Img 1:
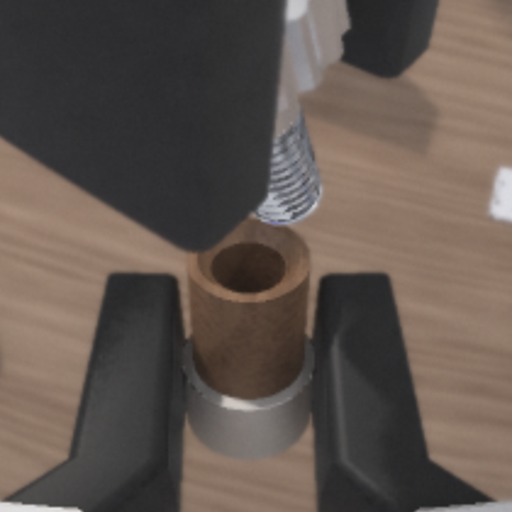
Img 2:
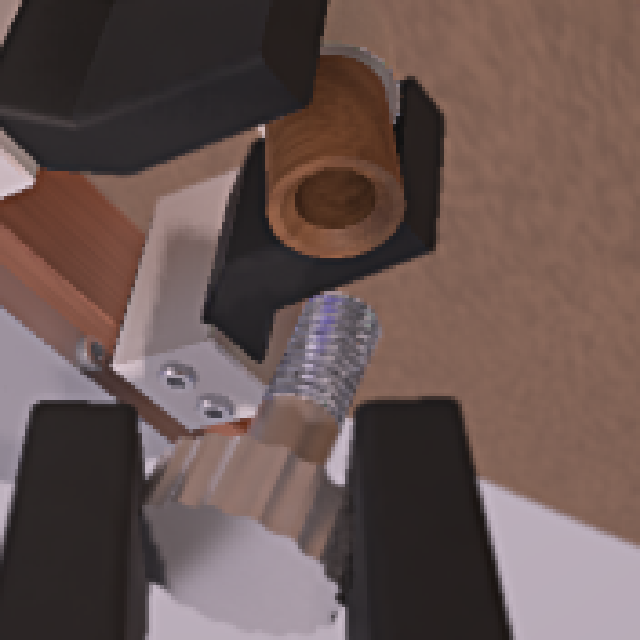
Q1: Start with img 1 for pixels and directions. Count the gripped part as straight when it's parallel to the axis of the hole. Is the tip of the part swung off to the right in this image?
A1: Yes.
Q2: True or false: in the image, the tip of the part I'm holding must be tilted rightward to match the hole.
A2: False
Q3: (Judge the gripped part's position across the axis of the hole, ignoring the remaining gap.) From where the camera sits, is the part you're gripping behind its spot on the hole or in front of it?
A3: In front
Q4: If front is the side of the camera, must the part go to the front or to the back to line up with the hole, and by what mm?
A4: To the back, 2.3 mm.
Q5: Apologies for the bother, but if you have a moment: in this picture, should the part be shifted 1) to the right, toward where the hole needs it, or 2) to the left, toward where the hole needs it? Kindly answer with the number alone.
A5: 2
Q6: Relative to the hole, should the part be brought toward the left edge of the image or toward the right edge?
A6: It should be brought toward the left edge.
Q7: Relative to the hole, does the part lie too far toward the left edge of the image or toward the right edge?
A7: It lies too far toward the right edge.
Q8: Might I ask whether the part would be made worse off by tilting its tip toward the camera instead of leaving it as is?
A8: No
